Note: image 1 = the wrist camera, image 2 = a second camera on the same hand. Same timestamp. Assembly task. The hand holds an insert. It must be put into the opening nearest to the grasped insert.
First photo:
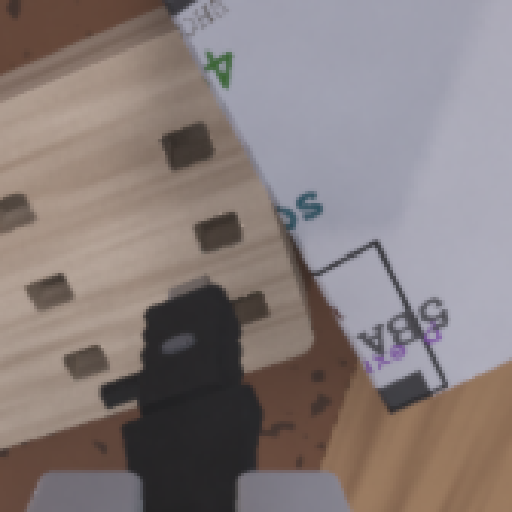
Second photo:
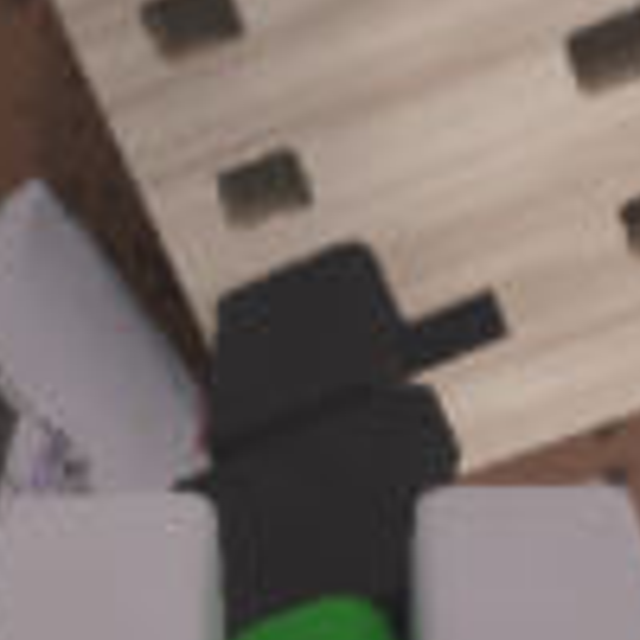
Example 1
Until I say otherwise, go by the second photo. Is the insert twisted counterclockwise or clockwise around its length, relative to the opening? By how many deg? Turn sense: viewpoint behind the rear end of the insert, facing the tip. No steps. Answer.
2° counterclockwise
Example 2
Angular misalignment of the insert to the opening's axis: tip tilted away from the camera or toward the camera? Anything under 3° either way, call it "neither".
neither
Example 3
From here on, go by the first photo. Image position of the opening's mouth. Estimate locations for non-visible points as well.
[219, 233]
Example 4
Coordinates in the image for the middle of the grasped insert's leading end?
[193, 293]
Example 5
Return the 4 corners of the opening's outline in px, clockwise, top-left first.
[192, 225], [235, 210], [245, 240], [203, 255]
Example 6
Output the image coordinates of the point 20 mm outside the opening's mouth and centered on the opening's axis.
[221, 298]
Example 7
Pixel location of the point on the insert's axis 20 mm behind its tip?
[192, 373]
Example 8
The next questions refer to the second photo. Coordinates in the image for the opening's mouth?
[263, 192]
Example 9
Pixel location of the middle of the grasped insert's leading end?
[313, 282]
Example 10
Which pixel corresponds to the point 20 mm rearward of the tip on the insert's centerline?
[314, 400]
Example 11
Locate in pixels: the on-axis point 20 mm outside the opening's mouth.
[256, 287]
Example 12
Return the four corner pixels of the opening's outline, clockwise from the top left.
[209, 178], [291, 145], [316, 205], [234, 237]
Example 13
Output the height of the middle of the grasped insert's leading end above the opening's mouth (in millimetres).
18.9
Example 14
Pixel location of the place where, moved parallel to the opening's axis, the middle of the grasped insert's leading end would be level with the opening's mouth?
[313, 192]
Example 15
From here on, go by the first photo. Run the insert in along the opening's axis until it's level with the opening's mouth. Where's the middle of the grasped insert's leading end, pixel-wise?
[193, 232]
